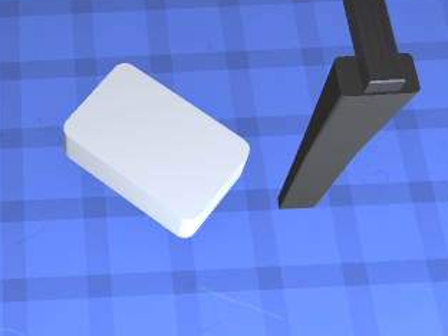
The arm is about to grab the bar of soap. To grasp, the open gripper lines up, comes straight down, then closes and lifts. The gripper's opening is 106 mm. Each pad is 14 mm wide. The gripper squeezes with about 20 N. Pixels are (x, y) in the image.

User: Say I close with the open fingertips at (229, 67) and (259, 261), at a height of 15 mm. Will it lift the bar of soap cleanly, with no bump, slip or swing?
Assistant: No
